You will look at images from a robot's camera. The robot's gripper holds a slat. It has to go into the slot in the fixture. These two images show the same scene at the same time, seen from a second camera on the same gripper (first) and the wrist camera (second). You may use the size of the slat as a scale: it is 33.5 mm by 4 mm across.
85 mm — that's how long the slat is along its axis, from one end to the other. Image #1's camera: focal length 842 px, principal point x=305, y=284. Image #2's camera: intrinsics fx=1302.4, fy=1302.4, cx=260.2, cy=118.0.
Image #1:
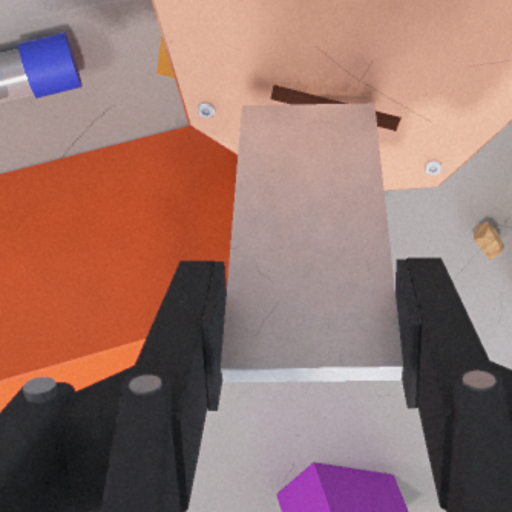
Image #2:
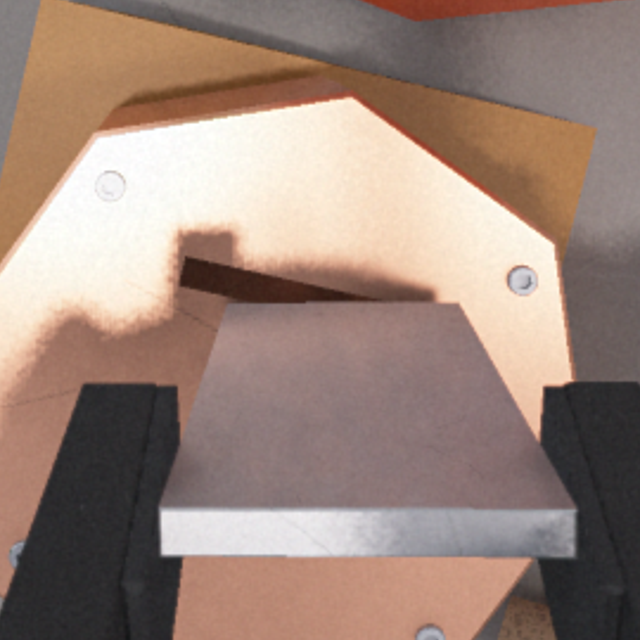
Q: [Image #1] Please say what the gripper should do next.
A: Swing the slat's tail end 5.6° left, pivoting on its tip. Turn it 14.1° clockwise, as seen from its tail end. Shift the slat 6.9 mm right and 1.2 mm away from the camera. Then guide it straight in.
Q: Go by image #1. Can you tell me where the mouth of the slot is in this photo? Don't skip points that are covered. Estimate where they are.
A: x=335, y=108
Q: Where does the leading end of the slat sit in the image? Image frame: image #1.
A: x=308, y=110
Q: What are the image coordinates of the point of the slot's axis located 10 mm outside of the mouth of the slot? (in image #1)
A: x=333, y=130
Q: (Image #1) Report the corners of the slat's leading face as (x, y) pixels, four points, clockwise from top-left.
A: x=242, y=104, x=374, y=102, x=373, y=116, x=243, y=118
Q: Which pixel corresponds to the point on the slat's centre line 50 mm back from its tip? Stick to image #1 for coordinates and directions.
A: x=310, y=245
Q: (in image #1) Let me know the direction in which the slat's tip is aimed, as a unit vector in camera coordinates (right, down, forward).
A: [-0.01, -0.72, 0.69]
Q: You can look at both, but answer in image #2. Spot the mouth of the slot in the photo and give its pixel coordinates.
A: x=294, y=296
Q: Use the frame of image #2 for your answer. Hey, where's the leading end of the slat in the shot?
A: x=343, y=315
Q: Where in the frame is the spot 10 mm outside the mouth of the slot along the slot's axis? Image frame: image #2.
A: x=299, y=311
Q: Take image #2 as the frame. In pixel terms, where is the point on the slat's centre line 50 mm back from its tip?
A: x=353, y=412
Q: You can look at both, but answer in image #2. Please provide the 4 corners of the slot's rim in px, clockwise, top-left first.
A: x=185, y=256, x=408, y=306, x=401, y=335, x=178, y=285
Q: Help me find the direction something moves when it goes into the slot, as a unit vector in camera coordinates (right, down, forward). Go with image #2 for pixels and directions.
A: [-0.05, -0.08, 1.00]
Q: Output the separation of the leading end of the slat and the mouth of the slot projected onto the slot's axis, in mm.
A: 4.6 mm
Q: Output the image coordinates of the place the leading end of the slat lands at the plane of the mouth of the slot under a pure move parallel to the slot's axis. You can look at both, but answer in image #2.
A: x=339, y=308
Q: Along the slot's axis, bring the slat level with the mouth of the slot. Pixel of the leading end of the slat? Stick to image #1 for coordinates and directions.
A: x=309, y=100
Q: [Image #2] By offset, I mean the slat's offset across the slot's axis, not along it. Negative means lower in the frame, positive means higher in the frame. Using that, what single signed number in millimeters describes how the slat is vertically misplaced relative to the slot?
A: -1.9 mm
